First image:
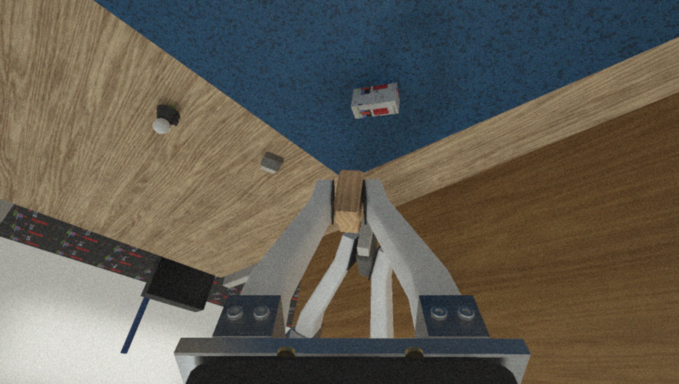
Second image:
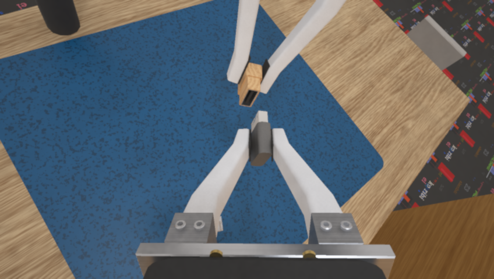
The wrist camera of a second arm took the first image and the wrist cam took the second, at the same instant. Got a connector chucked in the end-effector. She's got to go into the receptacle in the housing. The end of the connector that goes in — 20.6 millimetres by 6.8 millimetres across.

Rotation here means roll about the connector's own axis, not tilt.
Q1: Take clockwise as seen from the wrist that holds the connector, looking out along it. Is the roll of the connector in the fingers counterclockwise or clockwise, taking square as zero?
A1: Clockwise
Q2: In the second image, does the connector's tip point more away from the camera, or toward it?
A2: Away
